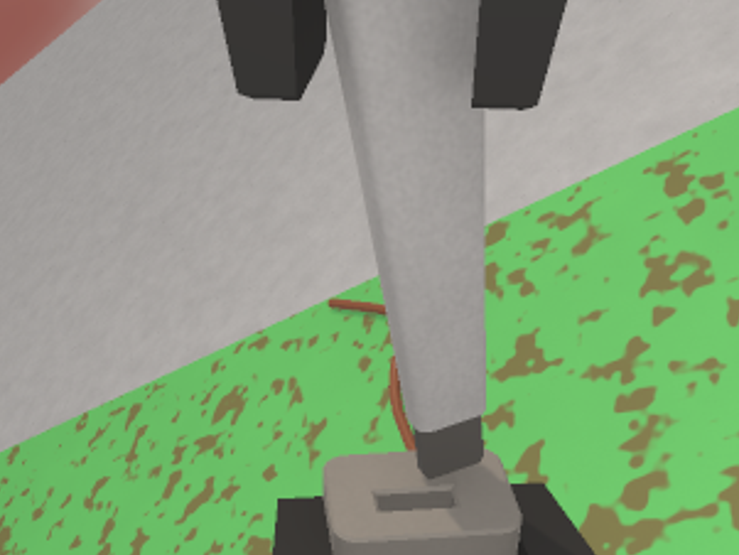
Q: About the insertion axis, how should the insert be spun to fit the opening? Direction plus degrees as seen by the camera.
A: CW 15°
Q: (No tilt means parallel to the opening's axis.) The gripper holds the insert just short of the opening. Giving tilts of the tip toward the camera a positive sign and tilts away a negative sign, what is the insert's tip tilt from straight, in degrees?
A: +3°
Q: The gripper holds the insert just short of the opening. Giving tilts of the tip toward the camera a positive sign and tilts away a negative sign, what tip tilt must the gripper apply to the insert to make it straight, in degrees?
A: -3°
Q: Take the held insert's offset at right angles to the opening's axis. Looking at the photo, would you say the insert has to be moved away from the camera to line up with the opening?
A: No
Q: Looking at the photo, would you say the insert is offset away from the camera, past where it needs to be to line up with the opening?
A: Yes
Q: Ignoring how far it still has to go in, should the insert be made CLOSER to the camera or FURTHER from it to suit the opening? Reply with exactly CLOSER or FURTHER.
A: CLOSER
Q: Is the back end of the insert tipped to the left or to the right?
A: left
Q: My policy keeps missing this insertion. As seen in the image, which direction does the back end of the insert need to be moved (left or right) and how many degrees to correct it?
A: Right, 8 degrees
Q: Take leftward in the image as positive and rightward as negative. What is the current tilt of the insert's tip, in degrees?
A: -8°
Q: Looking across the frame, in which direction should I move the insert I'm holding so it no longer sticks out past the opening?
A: To the left.
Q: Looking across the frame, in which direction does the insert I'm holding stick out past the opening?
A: To the right.
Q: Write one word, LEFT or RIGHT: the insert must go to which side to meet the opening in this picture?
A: LEFT
